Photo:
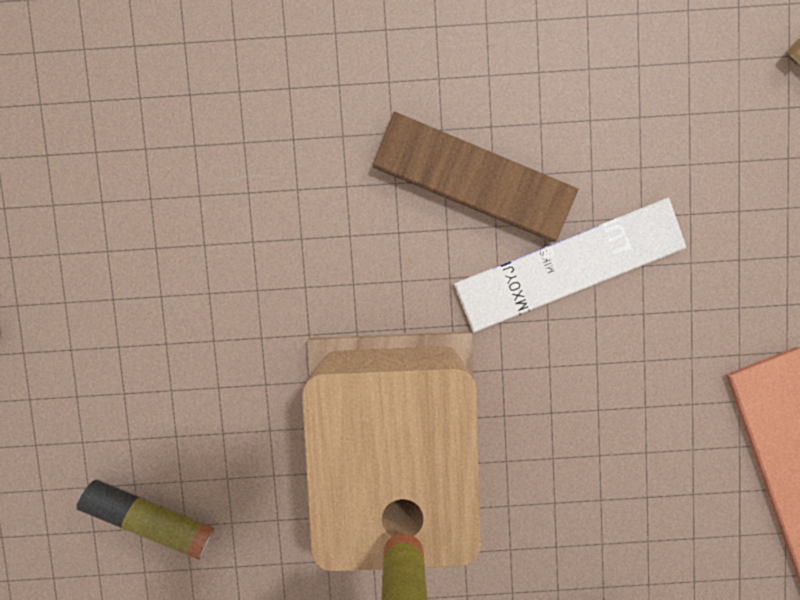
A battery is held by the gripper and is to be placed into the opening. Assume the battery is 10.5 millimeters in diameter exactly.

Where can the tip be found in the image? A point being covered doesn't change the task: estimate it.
(403, 551)
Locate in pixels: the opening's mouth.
(402, 519)
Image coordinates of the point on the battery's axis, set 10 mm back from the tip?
(403, 576)
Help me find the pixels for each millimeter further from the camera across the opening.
3.5
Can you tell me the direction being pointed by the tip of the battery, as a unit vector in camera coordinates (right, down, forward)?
[-0.01, -0.14, 0.99]
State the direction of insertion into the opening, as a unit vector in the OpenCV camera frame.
[0.00, -0.09, 1.00]
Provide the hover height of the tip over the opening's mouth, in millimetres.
8 mm
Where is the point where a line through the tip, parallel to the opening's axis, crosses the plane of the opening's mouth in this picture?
(403, 534)
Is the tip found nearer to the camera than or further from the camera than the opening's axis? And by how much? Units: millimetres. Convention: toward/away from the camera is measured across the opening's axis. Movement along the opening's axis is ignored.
Further, 5 mm
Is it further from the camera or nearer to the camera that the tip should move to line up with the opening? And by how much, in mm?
Nearer, 5 mm
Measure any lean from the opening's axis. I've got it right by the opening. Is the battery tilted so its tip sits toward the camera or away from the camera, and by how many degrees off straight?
Tip toward the camera, 2.6°
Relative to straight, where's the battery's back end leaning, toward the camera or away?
It's leaning away from the camera.
